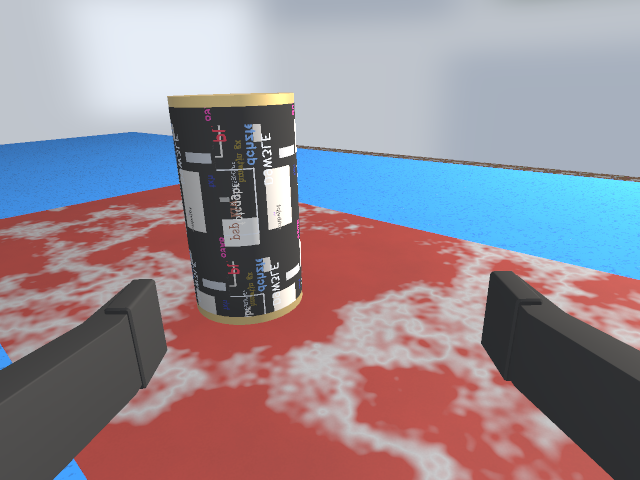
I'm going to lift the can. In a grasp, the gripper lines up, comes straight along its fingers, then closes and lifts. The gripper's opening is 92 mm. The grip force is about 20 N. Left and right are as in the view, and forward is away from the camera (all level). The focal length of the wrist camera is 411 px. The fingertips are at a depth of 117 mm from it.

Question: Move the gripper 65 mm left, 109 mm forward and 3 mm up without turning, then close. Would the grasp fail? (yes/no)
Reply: yes

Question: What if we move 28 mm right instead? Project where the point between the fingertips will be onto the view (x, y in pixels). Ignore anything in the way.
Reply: [421, 310]

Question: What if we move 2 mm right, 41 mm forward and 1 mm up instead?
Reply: [328, 254]
